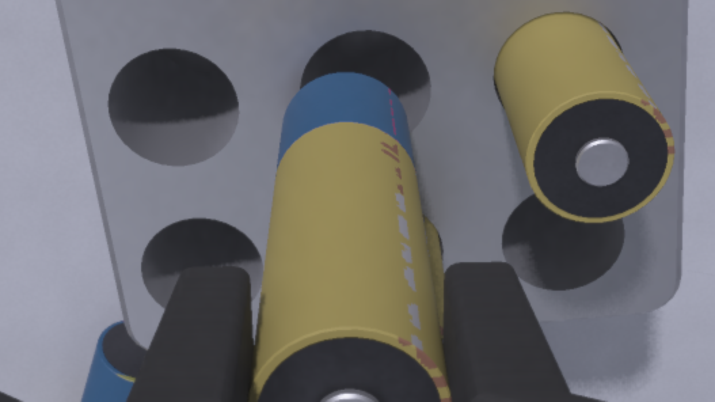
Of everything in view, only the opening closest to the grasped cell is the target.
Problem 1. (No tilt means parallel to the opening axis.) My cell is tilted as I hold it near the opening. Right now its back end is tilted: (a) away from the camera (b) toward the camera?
b

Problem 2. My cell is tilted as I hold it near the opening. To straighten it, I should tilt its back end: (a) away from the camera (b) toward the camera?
a

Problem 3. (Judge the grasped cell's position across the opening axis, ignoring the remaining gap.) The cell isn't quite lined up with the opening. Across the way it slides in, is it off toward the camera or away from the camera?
away

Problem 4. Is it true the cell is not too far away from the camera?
No

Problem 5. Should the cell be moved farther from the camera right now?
No

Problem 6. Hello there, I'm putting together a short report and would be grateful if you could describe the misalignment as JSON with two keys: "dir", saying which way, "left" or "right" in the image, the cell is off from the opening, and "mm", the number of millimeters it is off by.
{"dir": "left", "mm": 3.6}

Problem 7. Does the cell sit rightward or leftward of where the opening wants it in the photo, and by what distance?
Leftward, 3.6 mm
